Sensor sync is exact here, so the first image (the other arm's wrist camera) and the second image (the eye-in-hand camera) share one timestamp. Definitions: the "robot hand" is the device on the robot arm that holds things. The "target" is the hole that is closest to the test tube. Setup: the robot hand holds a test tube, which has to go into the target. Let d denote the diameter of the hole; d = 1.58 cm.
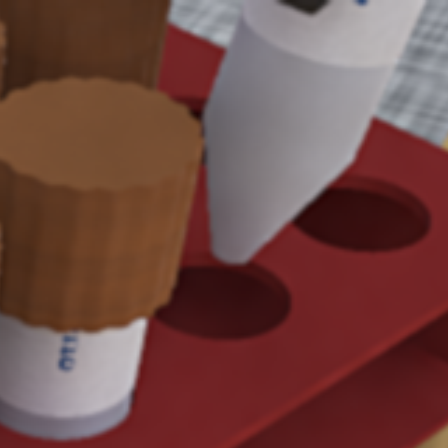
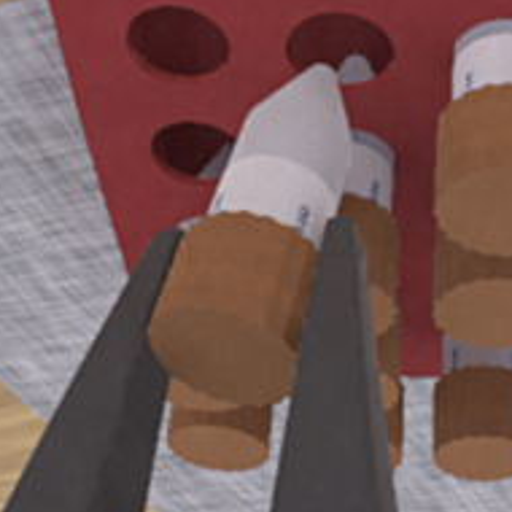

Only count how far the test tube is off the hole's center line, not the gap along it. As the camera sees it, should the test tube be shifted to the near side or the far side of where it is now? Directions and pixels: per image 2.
the near side
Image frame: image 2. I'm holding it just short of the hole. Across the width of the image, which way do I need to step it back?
To the right.
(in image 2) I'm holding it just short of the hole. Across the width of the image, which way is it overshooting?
To the left.
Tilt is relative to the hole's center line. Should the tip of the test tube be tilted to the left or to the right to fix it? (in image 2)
The tip should be tilted to the left.
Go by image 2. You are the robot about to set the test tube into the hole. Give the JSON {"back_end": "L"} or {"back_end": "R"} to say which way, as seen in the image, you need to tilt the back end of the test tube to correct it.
{"back_end": "R"}
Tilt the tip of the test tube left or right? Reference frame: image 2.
Left
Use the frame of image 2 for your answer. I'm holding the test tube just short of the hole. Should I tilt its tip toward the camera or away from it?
Toward the camera.
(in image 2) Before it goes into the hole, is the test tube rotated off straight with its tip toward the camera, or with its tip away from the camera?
It's rotated with its tip away from the camera.
